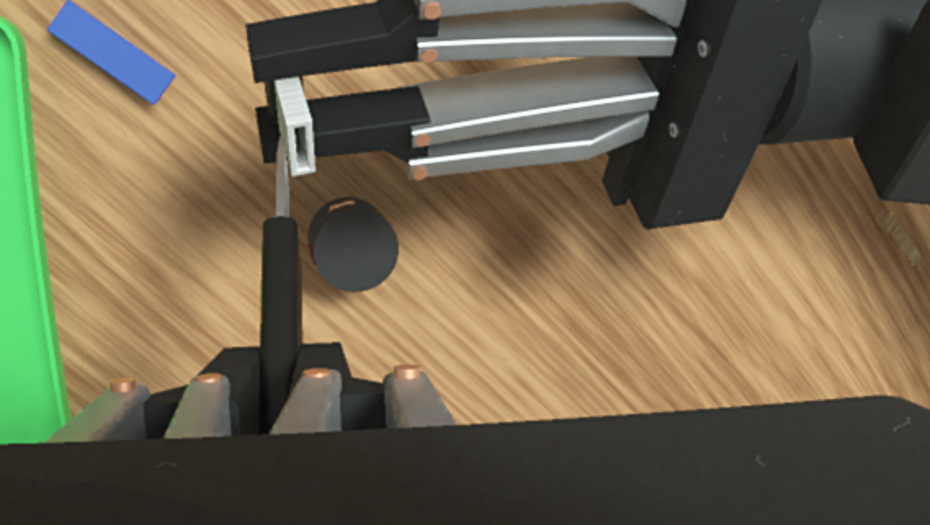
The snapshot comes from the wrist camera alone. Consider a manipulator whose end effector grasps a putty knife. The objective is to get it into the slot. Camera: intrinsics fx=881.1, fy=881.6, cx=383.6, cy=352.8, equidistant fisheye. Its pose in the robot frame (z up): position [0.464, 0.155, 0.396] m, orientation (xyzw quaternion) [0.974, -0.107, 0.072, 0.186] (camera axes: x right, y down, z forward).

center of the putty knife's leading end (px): (283, 153)
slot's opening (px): (301, 149)
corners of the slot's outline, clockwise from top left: (294, 129), (305, 127), (308, 168), (298, 170)
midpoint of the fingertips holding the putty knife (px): (283, 380)
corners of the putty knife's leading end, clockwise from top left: (279, 136), (283, 136), (287, 170), (283, 170)
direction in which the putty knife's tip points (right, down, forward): [-0.06, -0.85, 0.53]
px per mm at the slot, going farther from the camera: 2.6
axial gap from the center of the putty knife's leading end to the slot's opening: 2 mm
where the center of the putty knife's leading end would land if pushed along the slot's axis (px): (282, 149)
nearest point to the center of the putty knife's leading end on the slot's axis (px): (302, 153)

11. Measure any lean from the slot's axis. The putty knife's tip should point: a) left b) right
a

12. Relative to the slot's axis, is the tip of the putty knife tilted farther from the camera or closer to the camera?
farther

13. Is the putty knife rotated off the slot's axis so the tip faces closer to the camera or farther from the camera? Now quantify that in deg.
farther, 2°

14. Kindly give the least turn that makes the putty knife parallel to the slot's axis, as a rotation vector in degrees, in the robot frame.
[1, 9, 7]

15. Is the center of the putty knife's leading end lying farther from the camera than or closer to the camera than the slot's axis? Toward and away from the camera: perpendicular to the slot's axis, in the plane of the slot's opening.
closer

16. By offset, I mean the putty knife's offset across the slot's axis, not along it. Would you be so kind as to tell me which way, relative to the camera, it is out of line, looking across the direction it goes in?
Toward the camera

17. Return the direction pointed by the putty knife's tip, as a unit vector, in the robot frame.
[0.19, 0.58, -0.79]

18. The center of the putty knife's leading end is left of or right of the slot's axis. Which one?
left

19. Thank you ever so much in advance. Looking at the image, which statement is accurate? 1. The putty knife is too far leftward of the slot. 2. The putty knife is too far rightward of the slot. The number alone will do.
1

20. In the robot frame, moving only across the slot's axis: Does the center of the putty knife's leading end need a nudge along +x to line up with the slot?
yes

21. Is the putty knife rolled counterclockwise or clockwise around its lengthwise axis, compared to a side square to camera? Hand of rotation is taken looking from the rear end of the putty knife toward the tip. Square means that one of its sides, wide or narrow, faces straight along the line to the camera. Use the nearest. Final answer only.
counterclockwise
